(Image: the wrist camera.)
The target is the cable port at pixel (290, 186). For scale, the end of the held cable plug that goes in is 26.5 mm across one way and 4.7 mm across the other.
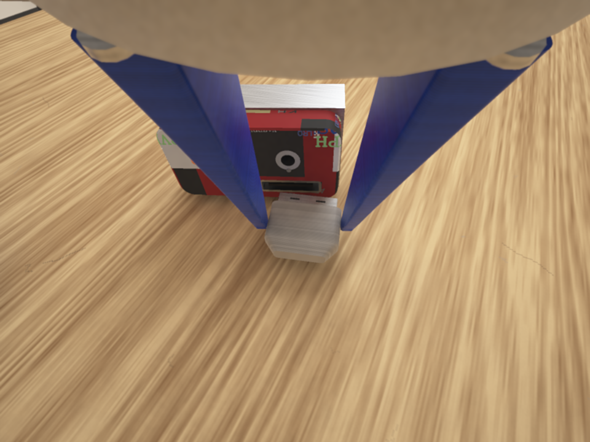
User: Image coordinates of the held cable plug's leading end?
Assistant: (308, 198)

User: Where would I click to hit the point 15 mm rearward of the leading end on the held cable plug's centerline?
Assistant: (304, 226)

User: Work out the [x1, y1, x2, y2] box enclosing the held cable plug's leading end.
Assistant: [279, 191, 337, 204]

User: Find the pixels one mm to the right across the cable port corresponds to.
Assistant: 2.1

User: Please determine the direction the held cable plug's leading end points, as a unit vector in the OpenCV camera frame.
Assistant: [0.14, -0.84, 0.52]

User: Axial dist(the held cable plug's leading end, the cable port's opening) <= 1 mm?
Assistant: No

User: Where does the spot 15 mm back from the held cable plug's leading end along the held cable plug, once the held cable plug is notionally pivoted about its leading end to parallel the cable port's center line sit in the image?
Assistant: (306, 223)

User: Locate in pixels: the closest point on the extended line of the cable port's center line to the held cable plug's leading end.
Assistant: (288, 196)

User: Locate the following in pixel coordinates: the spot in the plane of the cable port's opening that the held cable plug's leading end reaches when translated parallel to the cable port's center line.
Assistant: (309, 187)

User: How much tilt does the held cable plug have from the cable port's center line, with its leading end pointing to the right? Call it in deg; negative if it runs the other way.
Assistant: 3

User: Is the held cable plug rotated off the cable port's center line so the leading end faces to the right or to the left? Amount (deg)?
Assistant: Right, 3 degrees

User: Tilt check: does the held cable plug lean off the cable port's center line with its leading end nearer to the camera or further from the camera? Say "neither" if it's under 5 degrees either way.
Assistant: Nearer

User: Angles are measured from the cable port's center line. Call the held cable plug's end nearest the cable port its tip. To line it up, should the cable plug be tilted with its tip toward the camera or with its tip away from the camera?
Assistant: Tilt it 7° with its tip away from the camera.

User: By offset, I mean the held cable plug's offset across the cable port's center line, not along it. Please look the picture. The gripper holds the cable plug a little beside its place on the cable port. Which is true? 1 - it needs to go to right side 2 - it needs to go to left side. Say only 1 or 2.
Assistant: 2

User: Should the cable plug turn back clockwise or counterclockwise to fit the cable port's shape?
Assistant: counterclockwise
